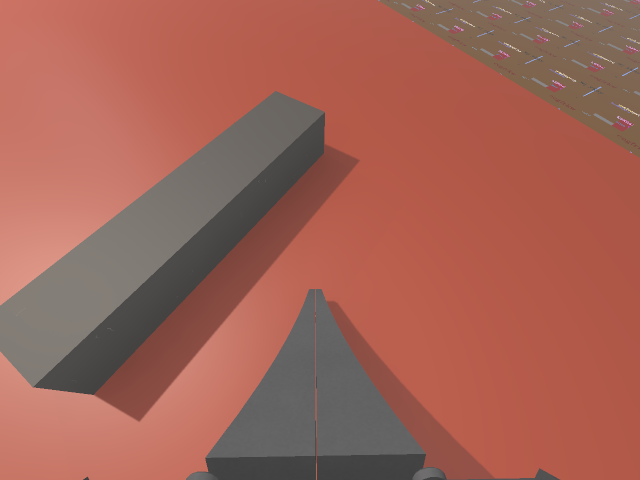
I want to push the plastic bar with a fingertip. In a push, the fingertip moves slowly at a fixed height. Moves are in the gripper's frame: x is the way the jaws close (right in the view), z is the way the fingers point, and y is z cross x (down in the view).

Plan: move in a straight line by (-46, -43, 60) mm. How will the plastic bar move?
It slides, and turns counterclockwise by about 25° (seen from above).

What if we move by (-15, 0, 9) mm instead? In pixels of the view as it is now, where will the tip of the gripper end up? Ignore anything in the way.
(281, 281)
